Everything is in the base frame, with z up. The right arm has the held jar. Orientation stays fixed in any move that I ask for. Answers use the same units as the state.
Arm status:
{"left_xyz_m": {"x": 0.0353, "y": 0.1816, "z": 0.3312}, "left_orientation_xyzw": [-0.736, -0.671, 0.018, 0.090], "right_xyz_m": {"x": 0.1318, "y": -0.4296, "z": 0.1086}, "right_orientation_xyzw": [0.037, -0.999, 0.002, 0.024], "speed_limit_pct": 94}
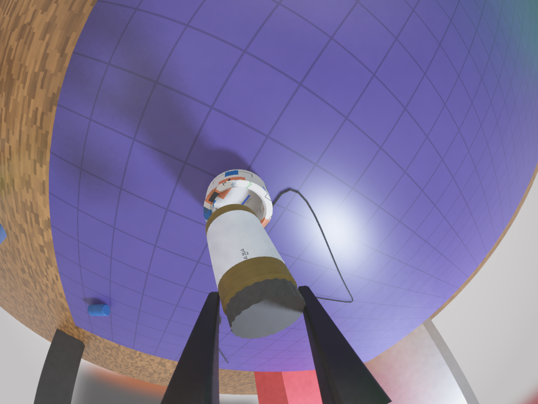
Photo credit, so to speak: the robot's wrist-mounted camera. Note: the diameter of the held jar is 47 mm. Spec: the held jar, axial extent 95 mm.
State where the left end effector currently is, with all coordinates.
{"x": 0.0353, "y": 0.1816, "z": 0.3312}
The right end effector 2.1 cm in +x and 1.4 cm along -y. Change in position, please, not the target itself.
{"x": 0.0210, "y": -0.0140, "z": 0.0000}
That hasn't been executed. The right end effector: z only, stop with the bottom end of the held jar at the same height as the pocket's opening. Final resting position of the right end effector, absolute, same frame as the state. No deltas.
{"x": 0.1318, "y": -0.4296, "z": 0.0963}
